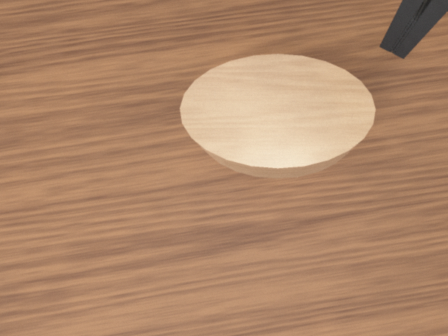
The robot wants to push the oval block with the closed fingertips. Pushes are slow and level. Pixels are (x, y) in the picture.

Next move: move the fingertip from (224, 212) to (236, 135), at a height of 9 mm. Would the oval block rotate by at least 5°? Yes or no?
Yes
